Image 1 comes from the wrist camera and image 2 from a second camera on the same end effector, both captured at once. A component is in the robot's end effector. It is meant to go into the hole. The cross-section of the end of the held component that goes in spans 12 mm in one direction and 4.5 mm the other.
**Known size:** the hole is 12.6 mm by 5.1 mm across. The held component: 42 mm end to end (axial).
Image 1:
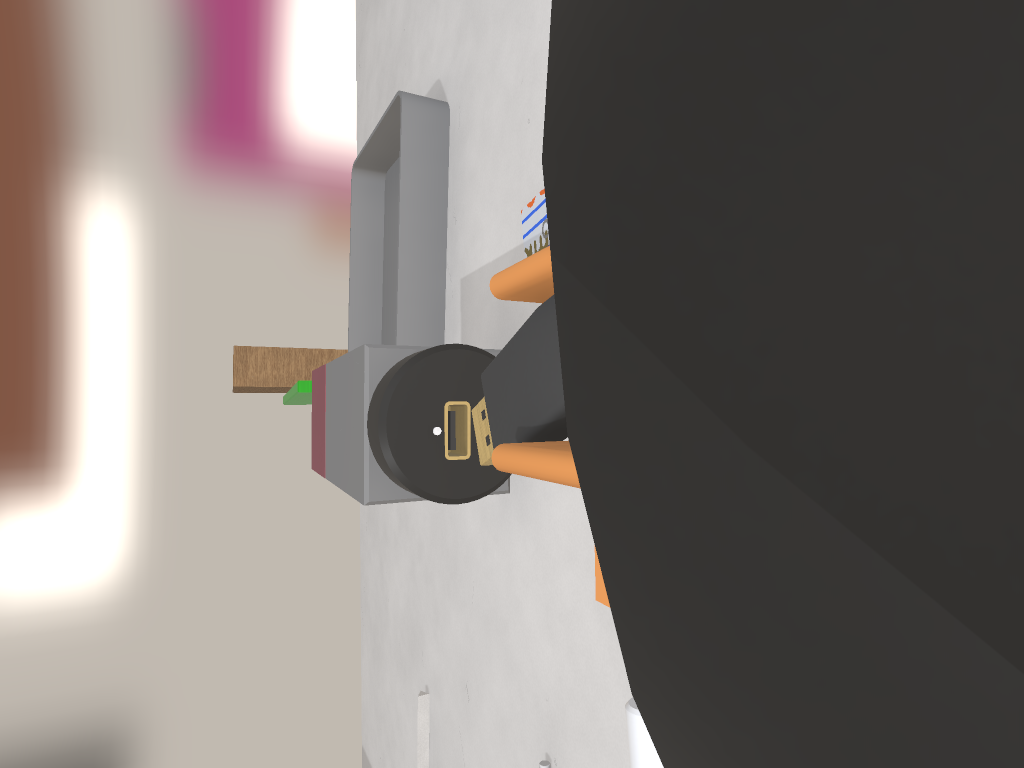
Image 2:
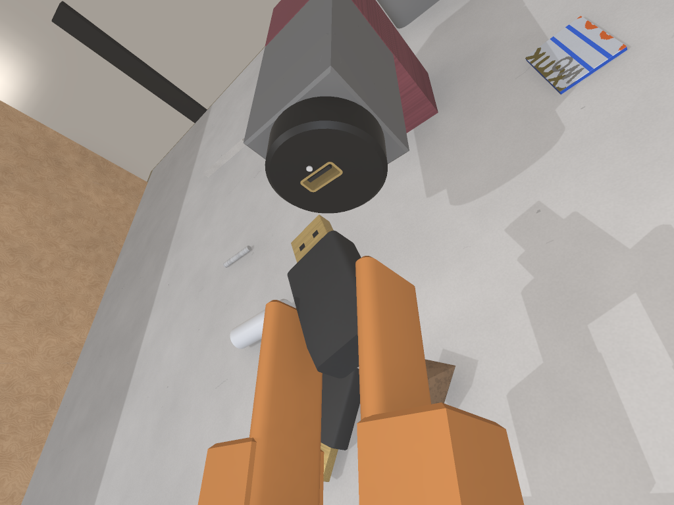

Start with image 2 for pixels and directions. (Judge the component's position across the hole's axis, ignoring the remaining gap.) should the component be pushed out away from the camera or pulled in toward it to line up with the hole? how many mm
pushed out away from the camera, 2 mm

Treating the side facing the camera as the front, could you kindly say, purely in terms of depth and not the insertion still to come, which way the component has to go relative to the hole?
Toward the back

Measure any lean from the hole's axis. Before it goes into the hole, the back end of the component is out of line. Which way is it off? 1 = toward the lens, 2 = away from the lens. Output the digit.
1

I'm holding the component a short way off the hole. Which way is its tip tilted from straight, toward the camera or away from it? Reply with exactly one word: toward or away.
away

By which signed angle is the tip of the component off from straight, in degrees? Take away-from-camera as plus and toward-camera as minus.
+16°

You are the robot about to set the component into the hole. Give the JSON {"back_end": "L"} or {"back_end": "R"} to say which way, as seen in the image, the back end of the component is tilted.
{"back_end": "R"}

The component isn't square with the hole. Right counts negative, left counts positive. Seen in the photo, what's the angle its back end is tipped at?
-15°

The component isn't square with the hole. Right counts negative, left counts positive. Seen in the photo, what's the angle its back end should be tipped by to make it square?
15°

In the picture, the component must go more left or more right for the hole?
More right
